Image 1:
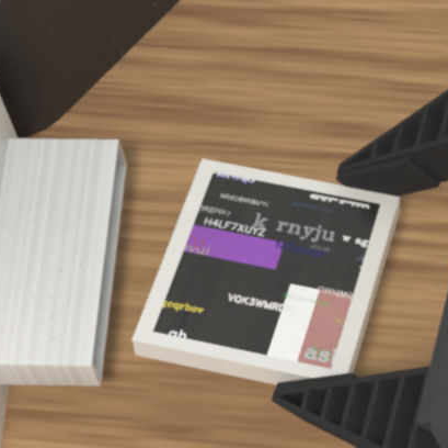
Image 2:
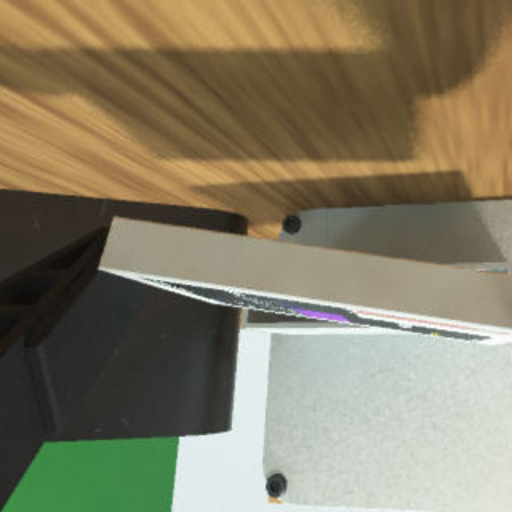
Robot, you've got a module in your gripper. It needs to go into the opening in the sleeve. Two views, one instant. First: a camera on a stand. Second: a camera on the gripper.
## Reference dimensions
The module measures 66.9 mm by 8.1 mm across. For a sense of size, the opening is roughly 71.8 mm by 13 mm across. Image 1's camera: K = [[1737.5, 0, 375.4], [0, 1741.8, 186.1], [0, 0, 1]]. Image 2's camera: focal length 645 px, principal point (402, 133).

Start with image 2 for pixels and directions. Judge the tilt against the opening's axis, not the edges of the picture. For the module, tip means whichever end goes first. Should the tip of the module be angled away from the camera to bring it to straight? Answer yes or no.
no

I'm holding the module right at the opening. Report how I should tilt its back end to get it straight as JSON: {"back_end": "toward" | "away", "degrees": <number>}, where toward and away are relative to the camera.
{"back_end": "away", "degrees": 11}

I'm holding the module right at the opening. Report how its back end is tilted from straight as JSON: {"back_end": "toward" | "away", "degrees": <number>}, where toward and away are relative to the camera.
{"back_end": "toward", "degrees": 11}

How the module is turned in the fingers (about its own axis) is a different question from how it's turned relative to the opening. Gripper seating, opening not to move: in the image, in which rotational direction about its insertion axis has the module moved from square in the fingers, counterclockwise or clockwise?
Clockwise

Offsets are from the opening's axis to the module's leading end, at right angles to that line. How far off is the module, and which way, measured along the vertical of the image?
4.0 mm toward the bottom

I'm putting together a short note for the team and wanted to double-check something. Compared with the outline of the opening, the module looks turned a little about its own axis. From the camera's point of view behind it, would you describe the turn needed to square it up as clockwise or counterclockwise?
Counterclockwise

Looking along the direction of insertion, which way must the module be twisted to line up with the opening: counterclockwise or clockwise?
counterclockwise
